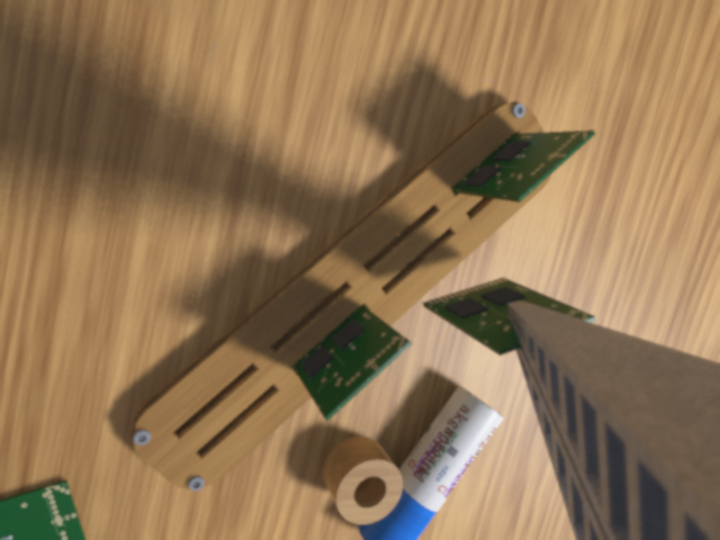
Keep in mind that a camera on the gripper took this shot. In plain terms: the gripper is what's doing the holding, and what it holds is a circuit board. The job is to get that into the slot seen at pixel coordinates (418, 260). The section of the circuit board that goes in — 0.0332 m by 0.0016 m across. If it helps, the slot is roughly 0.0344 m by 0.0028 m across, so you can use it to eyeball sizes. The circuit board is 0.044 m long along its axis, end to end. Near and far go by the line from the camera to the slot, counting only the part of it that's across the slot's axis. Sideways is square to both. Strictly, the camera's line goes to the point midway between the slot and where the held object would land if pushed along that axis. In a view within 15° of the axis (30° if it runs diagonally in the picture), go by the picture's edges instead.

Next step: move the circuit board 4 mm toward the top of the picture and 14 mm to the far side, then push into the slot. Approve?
No. That move goes the wrong way. Swing the circuit board's rear end 3° to the near side, pivoting on its leading end. Twist it 27° counterclockwise, as seen from its rear end. Shift the circuit board 4 mm toward the top of the picture and 14 mm to the near side. Then guide it straight in.
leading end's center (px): [463, 291]
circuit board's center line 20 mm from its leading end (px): [497, 308]
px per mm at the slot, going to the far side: 2.4
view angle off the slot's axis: 28°
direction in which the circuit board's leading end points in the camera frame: [-0.37, -0.25, 0.90]
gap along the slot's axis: 13 mm
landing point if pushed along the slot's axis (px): [445, 282]
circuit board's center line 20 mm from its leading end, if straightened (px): [496, 306]
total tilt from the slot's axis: 3°
